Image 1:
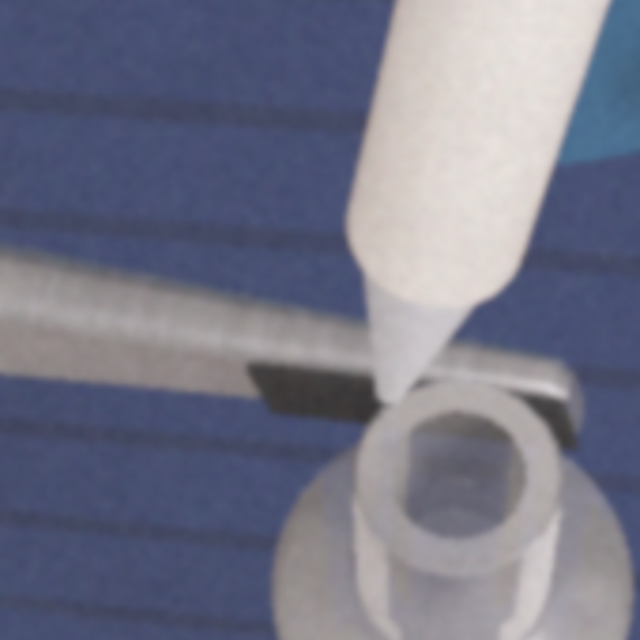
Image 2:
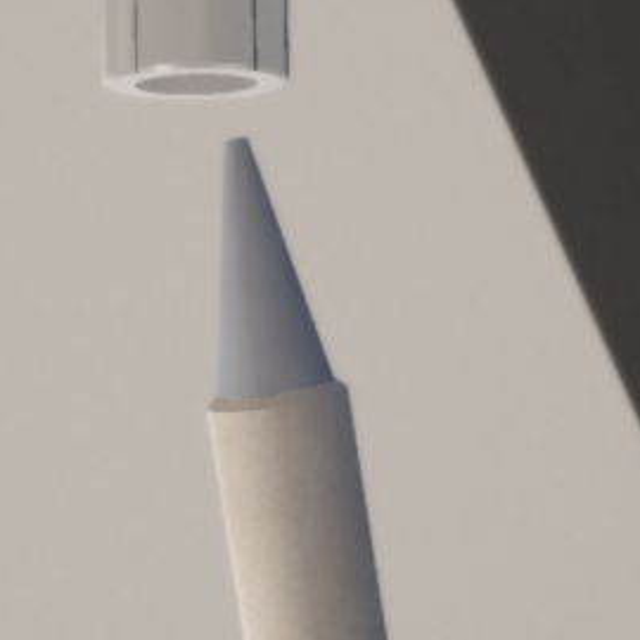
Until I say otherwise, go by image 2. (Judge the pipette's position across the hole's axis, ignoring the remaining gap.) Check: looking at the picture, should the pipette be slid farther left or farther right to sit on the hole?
Farther left
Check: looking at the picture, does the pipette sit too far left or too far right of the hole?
Too far right
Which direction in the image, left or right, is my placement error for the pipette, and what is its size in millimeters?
Right, 3.6 mm
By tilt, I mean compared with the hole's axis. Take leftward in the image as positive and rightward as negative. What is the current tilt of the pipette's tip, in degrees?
8°
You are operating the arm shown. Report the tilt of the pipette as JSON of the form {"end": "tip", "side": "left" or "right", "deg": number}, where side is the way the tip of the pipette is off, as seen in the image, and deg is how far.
{"end": "tip", "side": "left", "deg": 8}
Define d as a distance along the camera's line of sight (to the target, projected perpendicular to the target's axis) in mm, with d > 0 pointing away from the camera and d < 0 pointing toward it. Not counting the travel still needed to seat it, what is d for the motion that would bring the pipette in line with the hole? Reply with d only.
6.6
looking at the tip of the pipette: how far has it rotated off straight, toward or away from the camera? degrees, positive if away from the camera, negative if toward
-7°
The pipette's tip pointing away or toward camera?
toward
